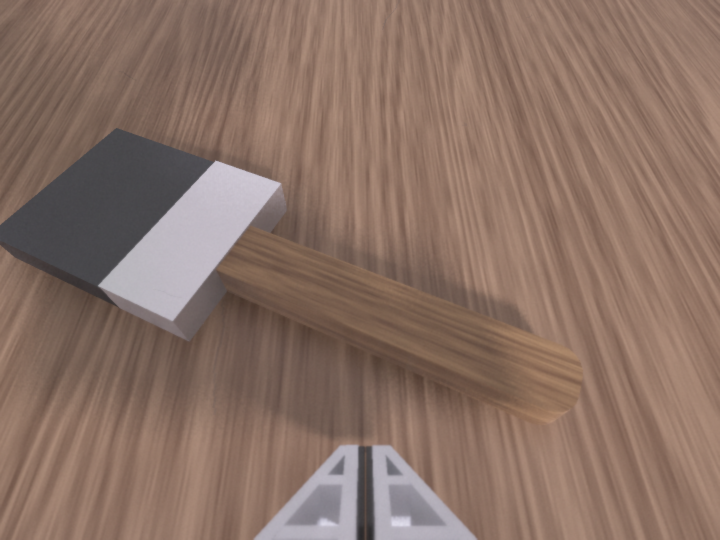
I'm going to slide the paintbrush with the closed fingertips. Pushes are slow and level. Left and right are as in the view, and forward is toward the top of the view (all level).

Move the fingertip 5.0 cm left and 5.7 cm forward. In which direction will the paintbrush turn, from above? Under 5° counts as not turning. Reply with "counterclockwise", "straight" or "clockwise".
straight

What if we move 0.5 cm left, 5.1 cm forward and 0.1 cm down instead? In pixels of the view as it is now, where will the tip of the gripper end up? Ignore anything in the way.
[346, 273]
